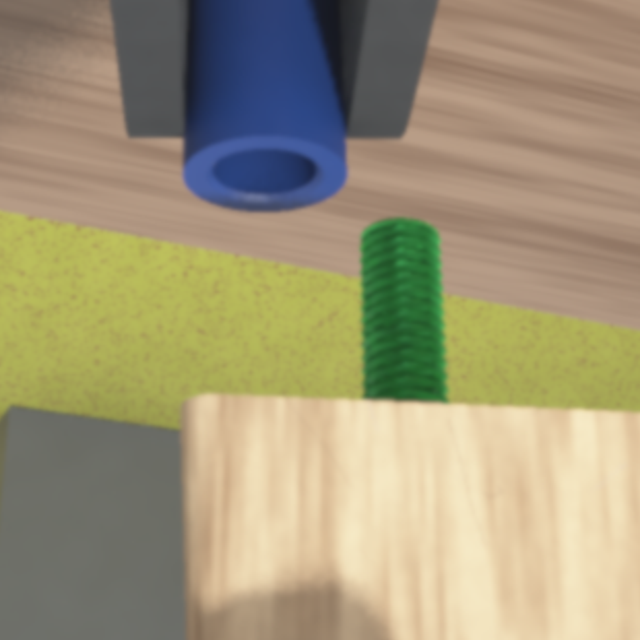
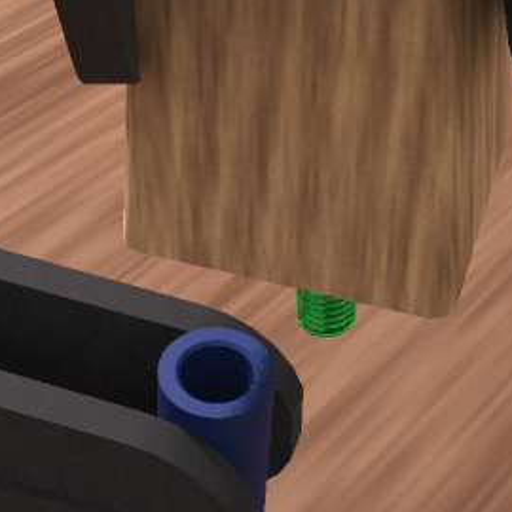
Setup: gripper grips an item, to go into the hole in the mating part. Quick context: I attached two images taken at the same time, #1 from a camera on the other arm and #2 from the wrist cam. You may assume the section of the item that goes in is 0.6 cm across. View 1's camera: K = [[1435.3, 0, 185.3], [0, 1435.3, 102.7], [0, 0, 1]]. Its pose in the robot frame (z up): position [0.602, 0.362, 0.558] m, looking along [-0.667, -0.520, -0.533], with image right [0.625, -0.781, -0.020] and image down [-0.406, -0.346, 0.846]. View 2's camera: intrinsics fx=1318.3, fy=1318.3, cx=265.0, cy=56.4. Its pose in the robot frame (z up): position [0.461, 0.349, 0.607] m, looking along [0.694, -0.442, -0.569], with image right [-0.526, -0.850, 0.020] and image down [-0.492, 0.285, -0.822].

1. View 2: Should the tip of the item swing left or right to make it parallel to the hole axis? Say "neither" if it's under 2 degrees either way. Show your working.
Tip at (326, 316)
30 mm back along its center line: (328, 78)
If it were straight, that would be at (351, 76)
The difference has a component of 23.5 px left
At about 11.43 px/mm, that's 23.5 / 11.43 = 2.1 mm
Its rear end leans asin(2.1 / 30) = 4° that way, so its tip points right
Answer: Left
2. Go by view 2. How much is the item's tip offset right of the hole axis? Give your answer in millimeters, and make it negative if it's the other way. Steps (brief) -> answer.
Tip at (326, 316), hole at (216, 371)
Gap along the axis ≈ 0.6 mm
Pushed straight in, it lands at (325, 321)
Its miss has a component of 104.8 px right
Scale that way ≈ 10.13 px/mm
Offset = 104.8 / 10.13 = 10.3 mm
Answer: 10.3
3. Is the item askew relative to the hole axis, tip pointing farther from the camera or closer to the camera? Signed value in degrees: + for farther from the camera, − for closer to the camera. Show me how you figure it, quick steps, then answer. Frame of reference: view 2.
If it were straight, the item would be seen about 44° from end-on
It's seen about 43° from end-on
Its rear end leans 44 - 43 = 1° closer to the camera, so its tip points farther from the camera
Answer: 1
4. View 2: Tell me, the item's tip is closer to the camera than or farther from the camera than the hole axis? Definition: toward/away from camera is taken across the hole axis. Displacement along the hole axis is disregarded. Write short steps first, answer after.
View 2: tip at (326, 316), hole at (216, 371)
View 1: tip at (399, 235), hole at (264, 176)
Let g be the gap along the axis, d the offset away from view 2's camera, and s the offset to the right in view 2
s ≈ 10.3 mm
In view 2 it looks 5.7 mm out along the axis: 0.66 g + 0.75 d - 0.04 s = 5.7
In view 1 it looks 4.4 mm out along the axis: 0.89 g - 0.11 d + 0.45 s = 4.4
Solving: g = 0.7 mm, d = 7.6 mm
Answer: Farther
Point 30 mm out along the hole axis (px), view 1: (270, 634)
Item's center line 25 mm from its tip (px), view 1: (411, 582)
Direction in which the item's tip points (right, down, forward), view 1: [0.05, -0.83, 0.56]
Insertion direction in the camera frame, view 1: [0.02, -0.86, 0.51]
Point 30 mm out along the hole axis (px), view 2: (226, 126)
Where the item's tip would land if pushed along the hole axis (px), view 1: (399, 227)
